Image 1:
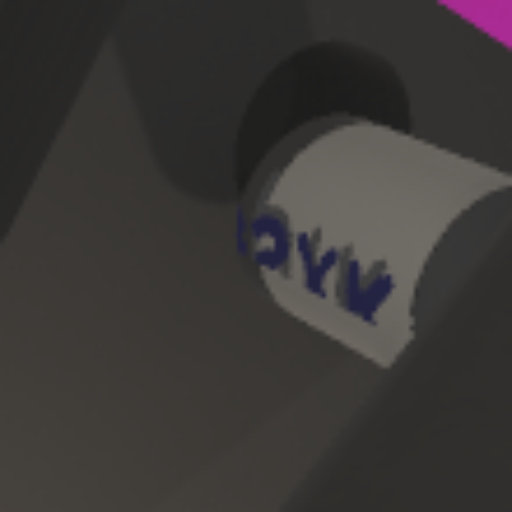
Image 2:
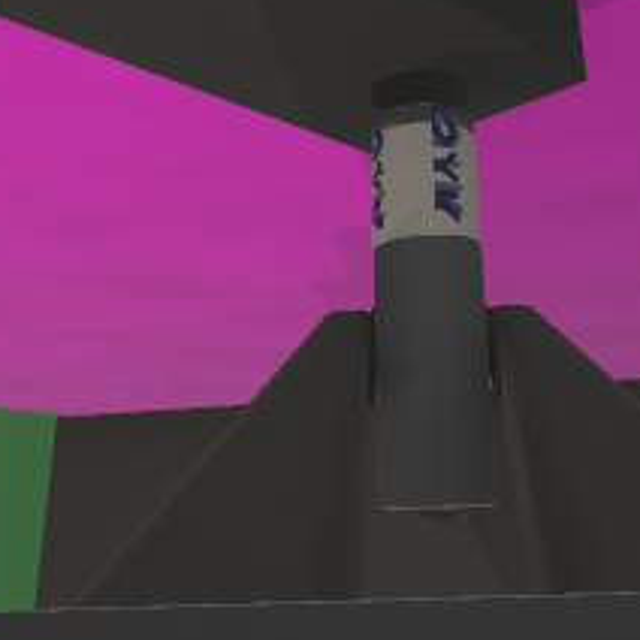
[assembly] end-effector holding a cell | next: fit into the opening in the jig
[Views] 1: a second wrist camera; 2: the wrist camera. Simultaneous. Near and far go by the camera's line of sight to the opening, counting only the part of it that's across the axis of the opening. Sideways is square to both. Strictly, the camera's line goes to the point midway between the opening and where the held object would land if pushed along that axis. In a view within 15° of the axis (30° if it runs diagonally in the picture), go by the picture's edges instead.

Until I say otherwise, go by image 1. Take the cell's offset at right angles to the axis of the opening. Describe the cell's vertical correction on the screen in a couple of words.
Move it up

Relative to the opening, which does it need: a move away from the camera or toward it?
away

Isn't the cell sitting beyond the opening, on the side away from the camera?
No
